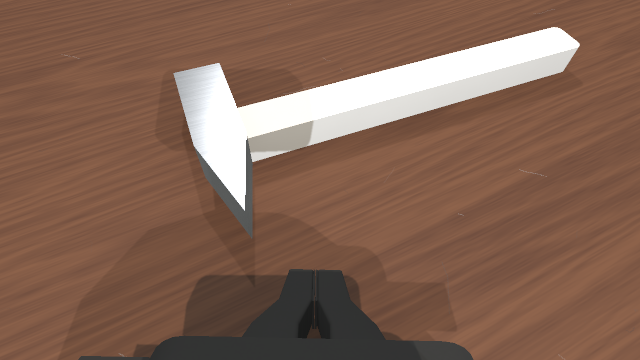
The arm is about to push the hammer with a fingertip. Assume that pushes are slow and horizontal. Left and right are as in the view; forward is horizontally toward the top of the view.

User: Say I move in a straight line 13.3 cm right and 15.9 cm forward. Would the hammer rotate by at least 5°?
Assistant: Yes
